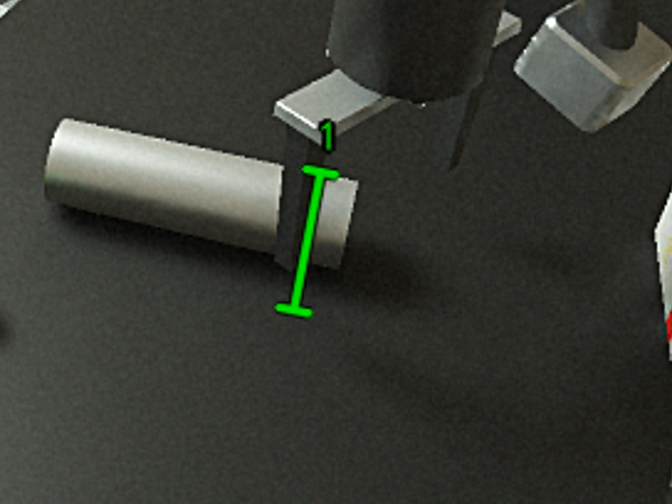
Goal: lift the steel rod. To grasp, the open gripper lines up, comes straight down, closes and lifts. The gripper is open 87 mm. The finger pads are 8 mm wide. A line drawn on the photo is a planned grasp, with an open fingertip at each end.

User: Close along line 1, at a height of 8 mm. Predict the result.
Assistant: It swings in the fingers, since they grip too far from its center of mass.
